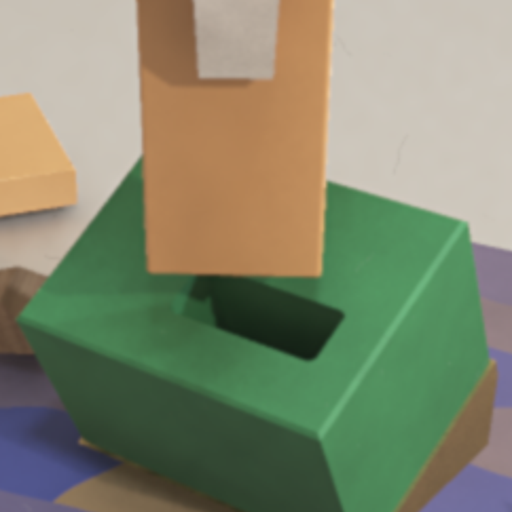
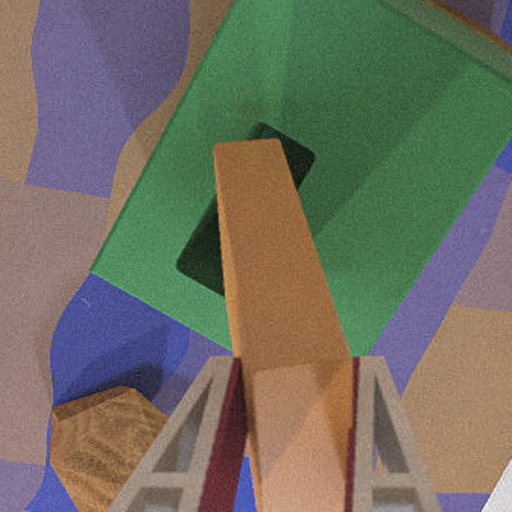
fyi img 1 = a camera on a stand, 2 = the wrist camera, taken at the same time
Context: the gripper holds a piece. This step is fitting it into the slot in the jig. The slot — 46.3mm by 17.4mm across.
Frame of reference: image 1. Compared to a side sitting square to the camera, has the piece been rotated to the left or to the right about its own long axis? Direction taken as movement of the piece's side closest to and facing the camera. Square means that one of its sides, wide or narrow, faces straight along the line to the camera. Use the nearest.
Left

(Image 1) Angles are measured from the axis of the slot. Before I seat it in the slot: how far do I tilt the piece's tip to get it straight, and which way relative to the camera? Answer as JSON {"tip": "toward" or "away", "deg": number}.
{"tip": "away", "deg": 14}

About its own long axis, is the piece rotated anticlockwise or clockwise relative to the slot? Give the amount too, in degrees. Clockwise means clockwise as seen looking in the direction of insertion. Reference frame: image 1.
31 degrees anticlockwise

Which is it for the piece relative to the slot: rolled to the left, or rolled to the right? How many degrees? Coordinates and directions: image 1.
31 degrees right

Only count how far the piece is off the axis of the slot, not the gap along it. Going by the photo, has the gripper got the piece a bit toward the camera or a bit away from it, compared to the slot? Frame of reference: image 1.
A bit away from the camera, 5.7 mm.

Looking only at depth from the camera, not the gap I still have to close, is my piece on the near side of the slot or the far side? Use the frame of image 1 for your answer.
It's on the far side.

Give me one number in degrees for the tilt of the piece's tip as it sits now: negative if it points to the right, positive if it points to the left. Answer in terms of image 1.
+17°

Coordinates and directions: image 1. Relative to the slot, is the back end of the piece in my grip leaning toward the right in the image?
Yes
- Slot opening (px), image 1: (255, 311)
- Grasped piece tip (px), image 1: (235, 259)
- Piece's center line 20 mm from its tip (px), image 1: (235, 189)
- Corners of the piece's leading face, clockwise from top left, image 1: (153, 242), (322, 246), (320, 277), (146, 273)
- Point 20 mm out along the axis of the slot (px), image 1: (237, 262)
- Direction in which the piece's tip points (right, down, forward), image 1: [0.05, 0.73, 0.68]
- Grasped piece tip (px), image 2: (251, 224)
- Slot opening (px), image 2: (243, 212)
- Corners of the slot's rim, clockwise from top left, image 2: (257, 118), (318, 155), (231, 301), (172, 268)
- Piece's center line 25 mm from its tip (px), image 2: (265, 284)
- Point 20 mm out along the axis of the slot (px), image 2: (224, 239)
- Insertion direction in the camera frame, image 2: [0.07, -0.27, 0.96]
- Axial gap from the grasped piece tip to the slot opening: 15.0 mm
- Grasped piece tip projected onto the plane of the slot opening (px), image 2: (264, 205)
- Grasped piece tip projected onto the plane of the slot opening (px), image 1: (248, 296)
